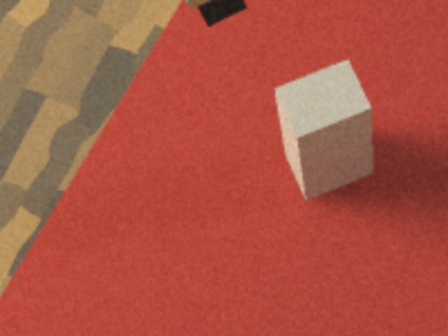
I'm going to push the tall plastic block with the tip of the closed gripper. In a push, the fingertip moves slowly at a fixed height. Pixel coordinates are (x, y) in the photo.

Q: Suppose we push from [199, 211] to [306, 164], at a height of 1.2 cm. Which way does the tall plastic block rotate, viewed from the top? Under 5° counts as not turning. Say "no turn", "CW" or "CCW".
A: no turn
